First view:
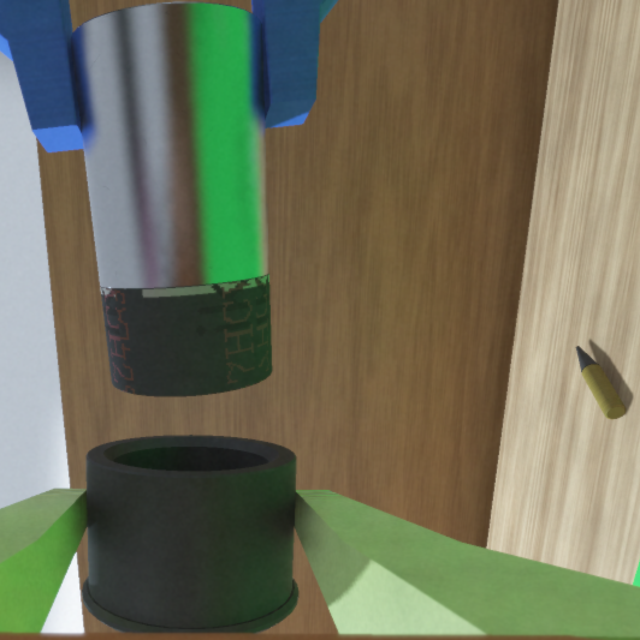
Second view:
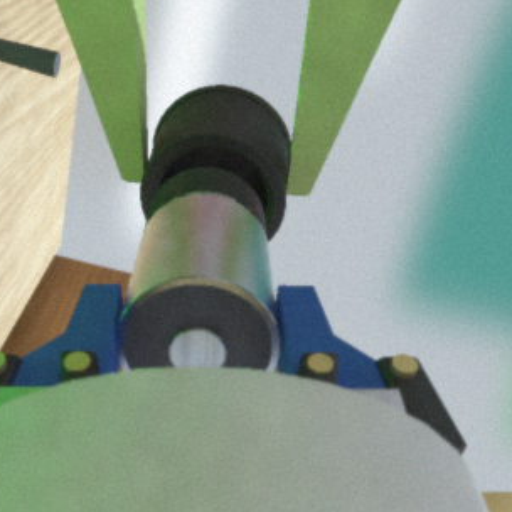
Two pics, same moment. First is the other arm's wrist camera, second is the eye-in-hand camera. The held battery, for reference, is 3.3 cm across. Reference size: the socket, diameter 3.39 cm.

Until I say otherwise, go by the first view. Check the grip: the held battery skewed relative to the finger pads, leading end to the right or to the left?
left
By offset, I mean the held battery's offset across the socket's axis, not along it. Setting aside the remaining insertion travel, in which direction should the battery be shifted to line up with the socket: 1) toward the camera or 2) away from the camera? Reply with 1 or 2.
2
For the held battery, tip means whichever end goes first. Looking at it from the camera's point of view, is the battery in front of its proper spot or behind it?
front
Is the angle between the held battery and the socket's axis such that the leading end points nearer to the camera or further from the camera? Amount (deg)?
further, 9.9°
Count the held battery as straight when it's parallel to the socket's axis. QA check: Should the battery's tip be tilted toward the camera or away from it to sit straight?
The tip should be tilted 9.9° toward the camera.
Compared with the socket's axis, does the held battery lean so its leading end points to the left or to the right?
right
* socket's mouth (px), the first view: (191,451)
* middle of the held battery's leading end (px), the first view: (191,375)
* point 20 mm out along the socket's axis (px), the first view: (191,359)
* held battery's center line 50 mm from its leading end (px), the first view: (171,105)
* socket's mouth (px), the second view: (211,203)
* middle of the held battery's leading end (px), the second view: (206,224)
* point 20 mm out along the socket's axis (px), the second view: (204,241)
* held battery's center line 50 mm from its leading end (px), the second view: (199,320)
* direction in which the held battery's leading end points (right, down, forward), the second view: [0.03, -0.55, 0.83]
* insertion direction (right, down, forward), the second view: [0.12, -0.68, 0.72]
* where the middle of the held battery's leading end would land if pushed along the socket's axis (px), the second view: (212,193)
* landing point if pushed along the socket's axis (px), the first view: (191,455)
